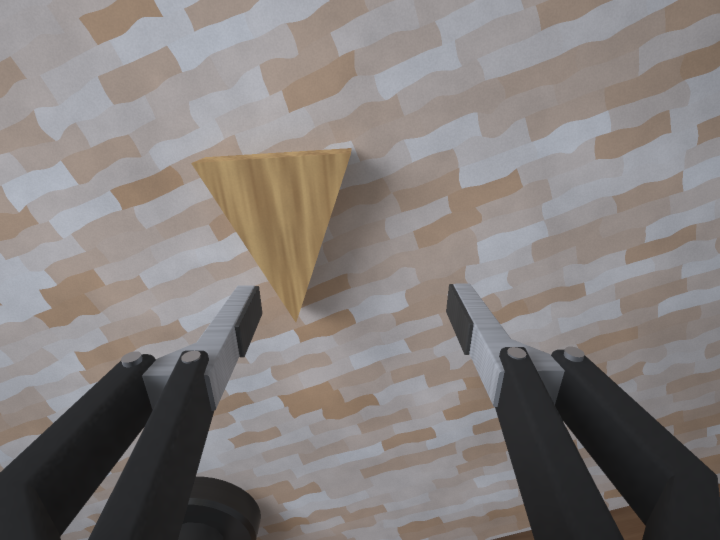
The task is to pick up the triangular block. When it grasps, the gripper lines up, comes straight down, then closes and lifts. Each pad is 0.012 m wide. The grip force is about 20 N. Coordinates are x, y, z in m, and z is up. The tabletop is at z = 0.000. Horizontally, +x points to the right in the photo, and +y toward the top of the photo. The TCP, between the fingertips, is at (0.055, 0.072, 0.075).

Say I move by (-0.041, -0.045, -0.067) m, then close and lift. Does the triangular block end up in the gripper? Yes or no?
Yes
